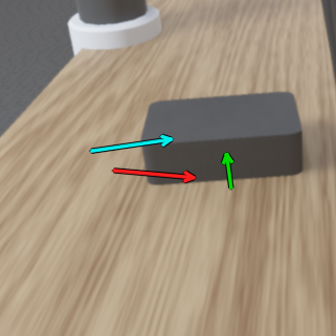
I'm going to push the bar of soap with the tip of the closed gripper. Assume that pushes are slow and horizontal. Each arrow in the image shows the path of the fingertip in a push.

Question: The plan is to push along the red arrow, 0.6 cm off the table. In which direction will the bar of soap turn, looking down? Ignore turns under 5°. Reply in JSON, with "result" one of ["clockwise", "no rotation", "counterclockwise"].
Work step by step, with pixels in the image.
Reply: The push goes from (114, 170) to (193, 177).
In the image, it goes mostly right.
The center of mass is at (222, 136). Projected to the push's height, it's at (224, 147).
The push's line passes below the center of mass.
Pushing right, below the center of mass, turns it counterclockwise.
Answer: {"result": "counterclockwise"}
